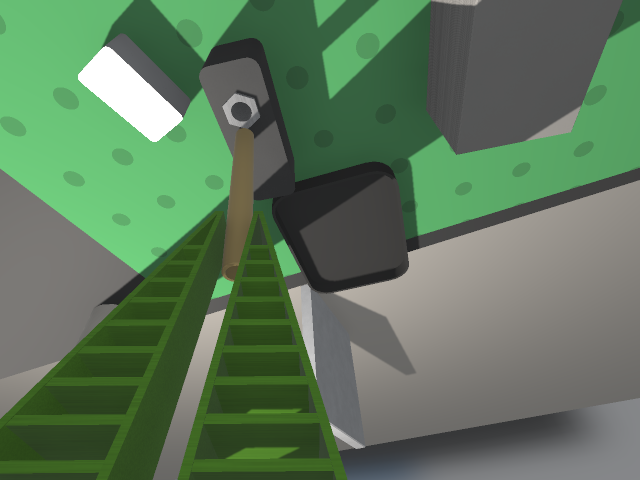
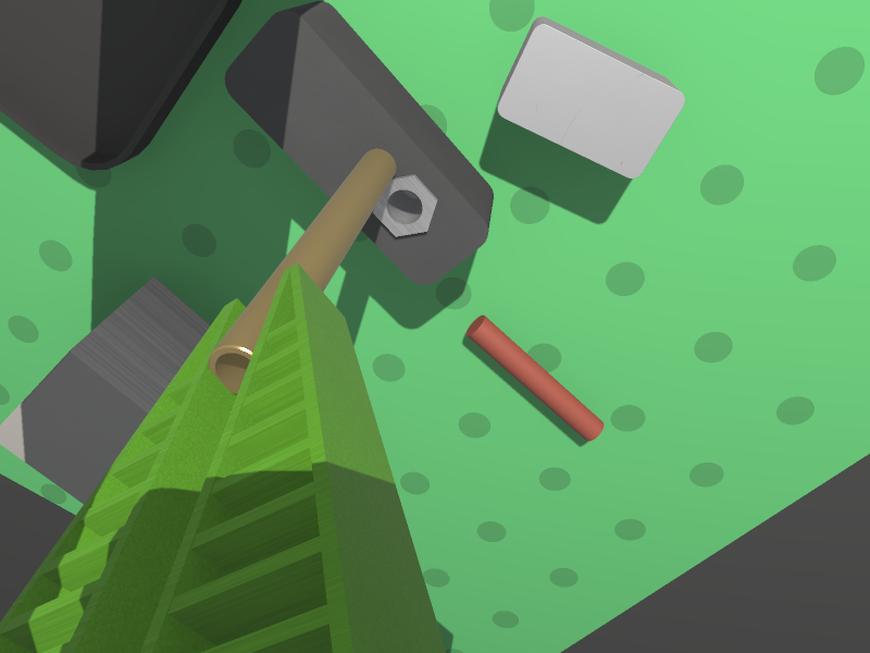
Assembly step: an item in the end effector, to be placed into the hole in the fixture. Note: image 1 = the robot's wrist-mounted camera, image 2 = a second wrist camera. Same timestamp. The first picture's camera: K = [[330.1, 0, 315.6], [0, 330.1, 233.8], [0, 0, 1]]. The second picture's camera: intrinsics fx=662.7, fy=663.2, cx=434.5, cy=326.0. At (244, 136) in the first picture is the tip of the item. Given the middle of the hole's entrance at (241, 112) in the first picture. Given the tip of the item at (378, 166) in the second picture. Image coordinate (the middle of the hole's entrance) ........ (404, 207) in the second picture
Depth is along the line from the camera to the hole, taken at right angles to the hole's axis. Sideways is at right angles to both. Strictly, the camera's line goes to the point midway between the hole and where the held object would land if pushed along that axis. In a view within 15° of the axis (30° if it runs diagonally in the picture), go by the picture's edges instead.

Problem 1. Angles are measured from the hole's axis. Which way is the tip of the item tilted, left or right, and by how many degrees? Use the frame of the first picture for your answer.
Left, 2.9 degrees
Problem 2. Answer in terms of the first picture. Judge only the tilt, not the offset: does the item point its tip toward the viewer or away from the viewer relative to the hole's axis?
Away
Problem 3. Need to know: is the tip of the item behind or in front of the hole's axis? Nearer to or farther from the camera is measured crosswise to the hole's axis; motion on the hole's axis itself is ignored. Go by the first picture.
Behind
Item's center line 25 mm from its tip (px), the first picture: (243, 158)
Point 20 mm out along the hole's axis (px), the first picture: (237, 129)
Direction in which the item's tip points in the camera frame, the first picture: [-0.13, -0.68, 0.72]
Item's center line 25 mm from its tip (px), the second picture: (357, 197)
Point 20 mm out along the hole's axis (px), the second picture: (393, 230)
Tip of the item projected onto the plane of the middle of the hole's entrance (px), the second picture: (378, 165)
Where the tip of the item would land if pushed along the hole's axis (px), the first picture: (244, 136)
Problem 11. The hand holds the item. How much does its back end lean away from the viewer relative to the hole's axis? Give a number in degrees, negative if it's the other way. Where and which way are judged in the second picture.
3.9
